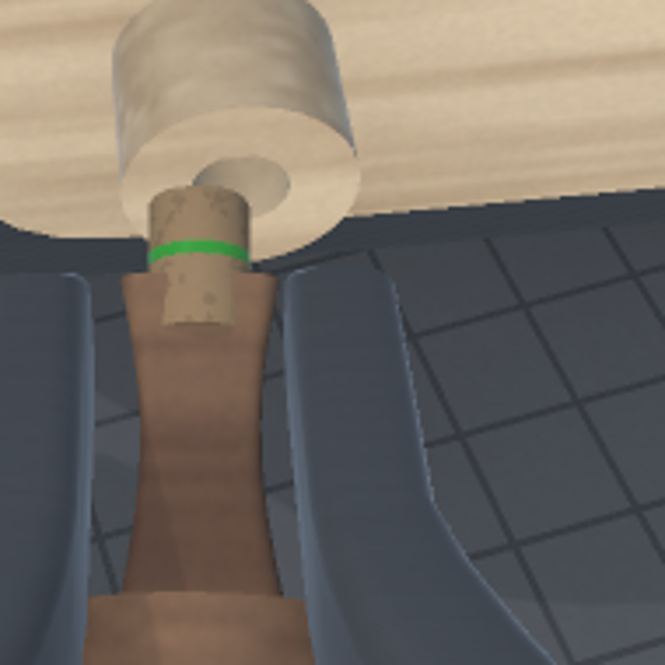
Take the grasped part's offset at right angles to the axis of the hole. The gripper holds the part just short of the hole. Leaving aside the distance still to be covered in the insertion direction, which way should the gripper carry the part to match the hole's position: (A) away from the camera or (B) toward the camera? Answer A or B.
A

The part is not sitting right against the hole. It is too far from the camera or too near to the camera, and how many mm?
Too near to the camera, by 5 mm.

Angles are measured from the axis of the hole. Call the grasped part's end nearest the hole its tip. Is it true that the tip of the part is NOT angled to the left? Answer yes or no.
yes

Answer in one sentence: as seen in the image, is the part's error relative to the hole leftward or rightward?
Its error is leftward.

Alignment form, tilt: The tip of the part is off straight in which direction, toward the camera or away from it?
The tip is off straight by 19° toward the camera.

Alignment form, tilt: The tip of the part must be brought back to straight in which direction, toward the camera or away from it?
The tip must be brought back 19° away from the camera.
